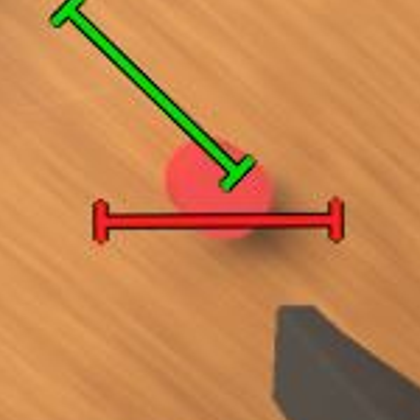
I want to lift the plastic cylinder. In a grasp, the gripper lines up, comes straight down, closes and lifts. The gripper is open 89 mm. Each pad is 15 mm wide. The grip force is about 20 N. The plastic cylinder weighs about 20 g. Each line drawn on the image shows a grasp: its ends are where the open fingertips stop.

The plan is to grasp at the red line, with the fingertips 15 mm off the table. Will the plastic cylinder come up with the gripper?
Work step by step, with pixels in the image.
Open fingertips: (100, 221) and (336, 220)
Way in: clear.
The fingers overlap it by 10 mm from their tips.
Width at the pads: 31 mm
Once gripped, the pads press on it about 20° from head-on.
Weight: about 20 g
Center of mass: (215, 186), 12 mm horizontally from the middle of where it's gripped
The pads can hold that.
Answer: Yes.
